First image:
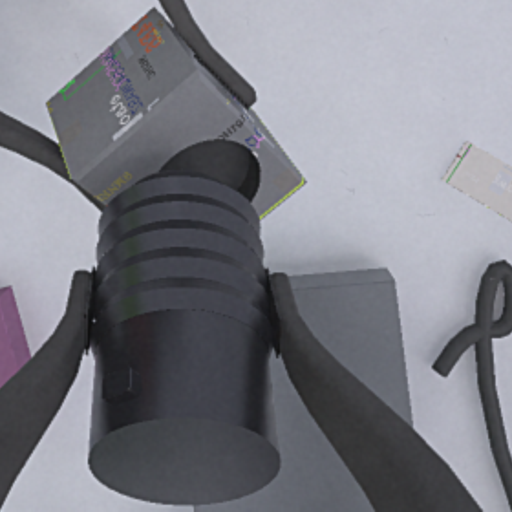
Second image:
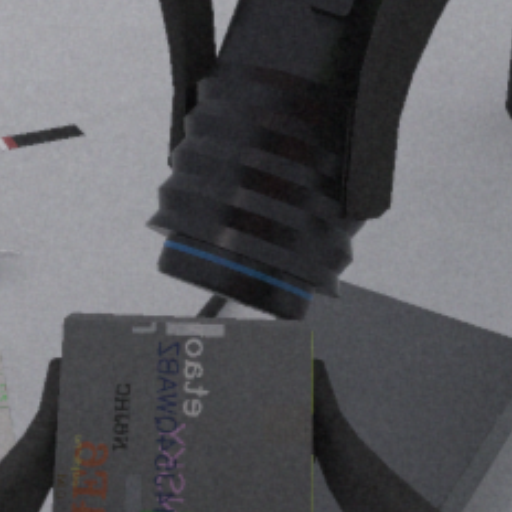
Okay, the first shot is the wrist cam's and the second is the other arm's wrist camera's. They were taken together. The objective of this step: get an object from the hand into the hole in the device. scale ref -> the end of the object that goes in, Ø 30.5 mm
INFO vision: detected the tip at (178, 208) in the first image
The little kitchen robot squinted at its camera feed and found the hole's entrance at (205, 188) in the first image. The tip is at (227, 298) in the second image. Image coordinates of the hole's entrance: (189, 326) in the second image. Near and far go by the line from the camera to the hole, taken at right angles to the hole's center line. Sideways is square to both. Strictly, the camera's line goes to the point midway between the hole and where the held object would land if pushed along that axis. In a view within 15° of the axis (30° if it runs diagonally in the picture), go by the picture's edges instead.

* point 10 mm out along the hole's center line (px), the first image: (219, 212)
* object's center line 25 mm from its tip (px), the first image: (180, 292)
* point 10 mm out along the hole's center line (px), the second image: (190, 276)
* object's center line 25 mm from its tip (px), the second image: (270, 178)
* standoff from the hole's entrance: 5 mm
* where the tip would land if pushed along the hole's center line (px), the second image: (227, 326)
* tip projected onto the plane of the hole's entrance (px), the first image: (171, 195)

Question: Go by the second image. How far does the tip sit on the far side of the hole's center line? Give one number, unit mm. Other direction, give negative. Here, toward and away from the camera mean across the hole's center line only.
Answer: -6

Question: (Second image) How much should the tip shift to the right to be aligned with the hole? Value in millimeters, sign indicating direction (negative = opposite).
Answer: -7

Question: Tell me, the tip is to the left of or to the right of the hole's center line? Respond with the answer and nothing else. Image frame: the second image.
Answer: right

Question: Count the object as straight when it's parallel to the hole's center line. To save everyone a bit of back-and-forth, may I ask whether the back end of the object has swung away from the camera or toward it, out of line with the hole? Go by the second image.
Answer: Toward

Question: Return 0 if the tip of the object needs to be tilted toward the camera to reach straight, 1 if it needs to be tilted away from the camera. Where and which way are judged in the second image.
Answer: 0

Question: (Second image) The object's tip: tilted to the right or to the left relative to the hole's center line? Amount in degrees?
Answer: 19 deg left

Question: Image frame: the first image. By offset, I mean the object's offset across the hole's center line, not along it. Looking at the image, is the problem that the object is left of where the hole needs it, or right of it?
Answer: It's left of it.

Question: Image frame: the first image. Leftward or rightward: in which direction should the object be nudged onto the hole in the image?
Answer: Rightward
